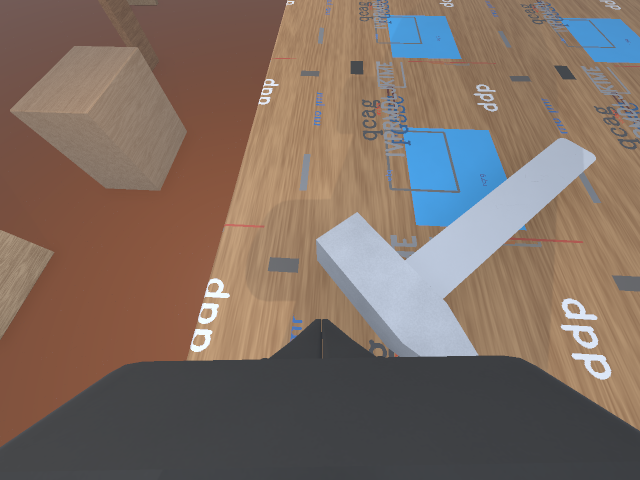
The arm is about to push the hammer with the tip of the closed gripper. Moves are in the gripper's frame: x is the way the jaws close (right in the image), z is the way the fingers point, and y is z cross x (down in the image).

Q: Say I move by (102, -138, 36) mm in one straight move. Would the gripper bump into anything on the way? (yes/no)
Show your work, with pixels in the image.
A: Path of the gripper's tip: (321, 321) to (462, 107)
Height above the table: 10 mm to 47 mm
After 21 mm, a finger hits the hammer at (362, 295).
Answer: yes

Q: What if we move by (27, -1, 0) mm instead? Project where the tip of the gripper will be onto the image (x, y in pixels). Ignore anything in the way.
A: (368, 319)

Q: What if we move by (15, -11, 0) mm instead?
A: (346, 303)
